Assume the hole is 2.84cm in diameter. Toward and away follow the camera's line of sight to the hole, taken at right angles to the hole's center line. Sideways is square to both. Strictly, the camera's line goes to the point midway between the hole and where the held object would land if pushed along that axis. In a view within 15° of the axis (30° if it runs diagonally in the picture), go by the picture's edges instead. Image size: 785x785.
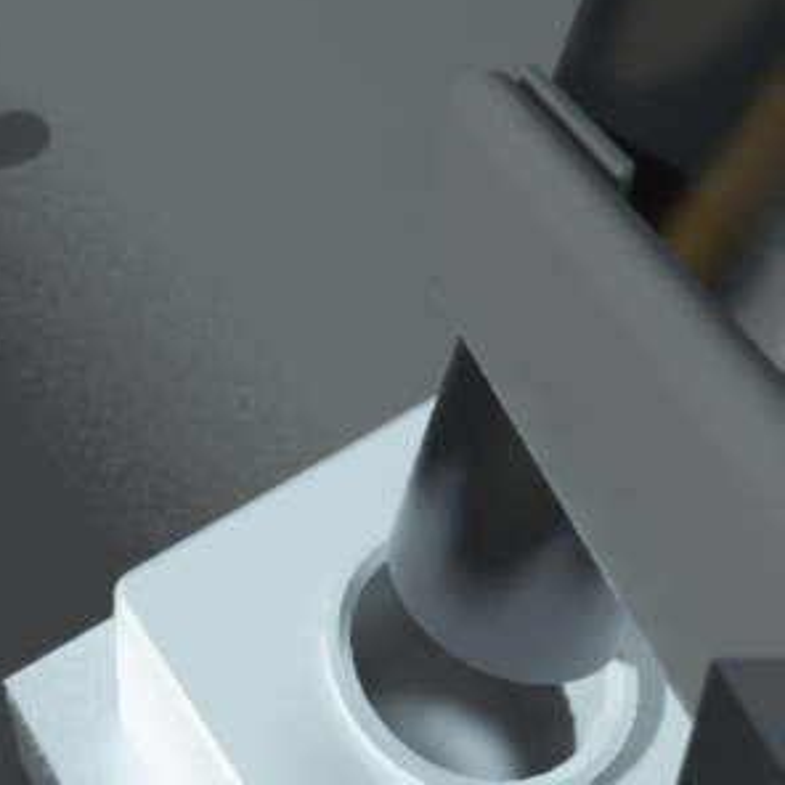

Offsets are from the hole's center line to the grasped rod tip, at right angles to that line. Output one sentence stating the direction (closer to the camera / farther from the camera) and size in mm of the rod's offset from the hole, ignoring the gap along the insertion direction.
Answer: The rod is 5.0 mm farther from the camera.
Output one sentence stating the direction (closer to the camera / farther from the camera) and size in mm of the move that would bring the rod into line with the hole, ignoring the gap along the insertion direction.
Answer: Move it 5.0 mm closer to the camera.
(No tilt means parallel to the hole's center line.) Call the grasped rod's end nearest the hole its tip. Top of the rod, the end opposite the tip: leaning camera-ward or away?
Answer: Away
